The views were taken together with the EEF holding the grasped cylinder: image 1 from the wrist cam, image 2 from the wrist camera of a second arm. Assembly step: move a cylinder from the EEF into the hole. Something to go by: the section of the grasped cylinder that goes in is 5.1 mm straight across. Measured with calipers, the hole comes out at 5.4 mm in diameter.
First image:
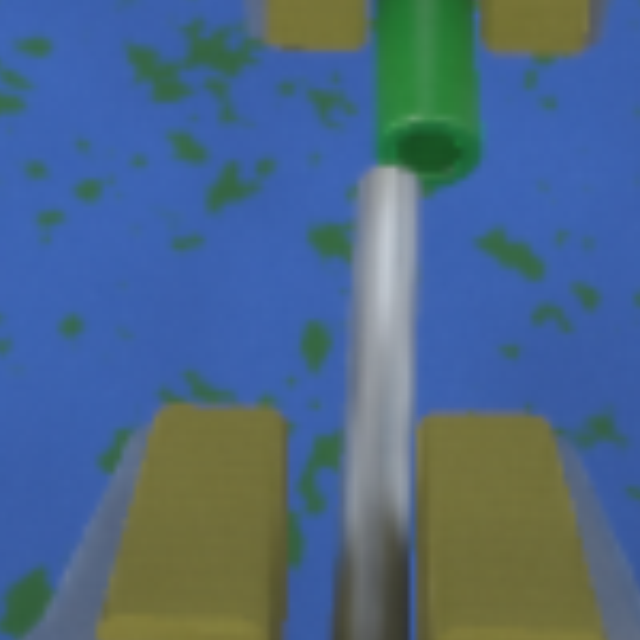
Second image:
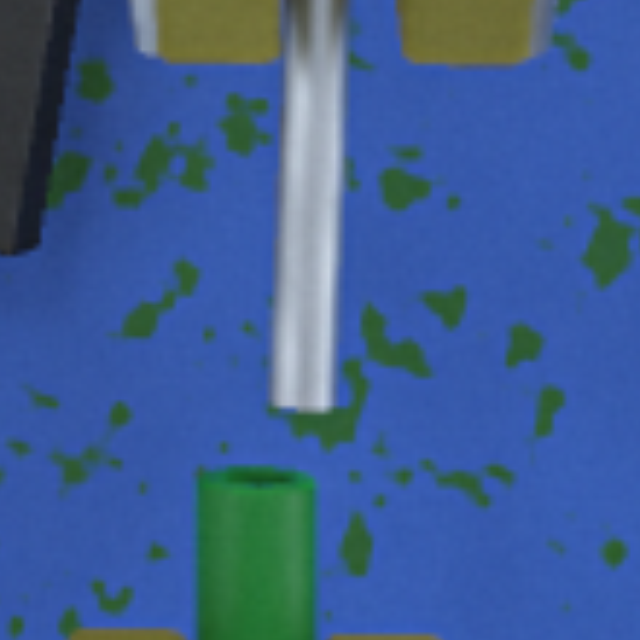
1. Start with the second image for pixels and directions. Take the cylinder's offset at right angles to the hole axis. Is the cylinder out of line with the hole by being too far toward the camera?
Yes
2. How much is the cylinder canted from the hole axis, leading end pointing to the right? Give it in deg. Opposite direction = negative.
-3
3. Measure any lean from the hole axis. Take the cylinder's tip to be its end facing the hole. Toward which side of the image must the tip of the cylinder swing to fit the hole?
Right
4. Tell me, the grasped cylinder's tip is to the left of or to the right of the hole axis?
Right
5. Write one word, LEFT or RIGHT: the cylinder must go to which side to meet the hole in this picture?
LEFT
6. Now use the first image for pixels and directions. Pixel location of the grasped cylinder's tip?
x=389, y=188
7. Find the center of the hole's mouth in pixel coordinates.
x=428, y=154
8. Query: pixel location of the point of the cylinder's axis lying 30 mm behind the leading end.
x=373, y=544
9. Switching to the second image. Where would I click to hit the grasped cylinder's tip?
x=302, y=403
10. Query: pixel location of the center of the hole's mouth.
x=256, y=476
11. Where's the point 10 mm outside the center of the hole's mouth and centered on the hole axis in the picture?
x=256, y=340
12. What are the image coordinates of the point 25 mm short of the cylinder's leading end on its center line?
x=316, y=66
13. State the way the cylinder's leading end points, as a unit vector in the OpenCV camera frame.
[-0.05, 0.99, -0.12]
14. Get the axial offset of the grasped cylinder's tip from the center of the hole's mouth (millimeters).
5.8 mm
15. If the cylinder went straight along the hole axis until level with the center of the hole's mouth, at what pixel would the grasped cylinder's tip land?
x=302, y=484
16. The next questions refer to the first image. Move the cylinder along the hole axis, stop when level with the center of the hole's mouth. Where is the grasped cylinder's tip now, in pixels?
x=388, y=131
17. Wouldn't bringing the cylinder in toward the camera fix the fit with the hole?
No
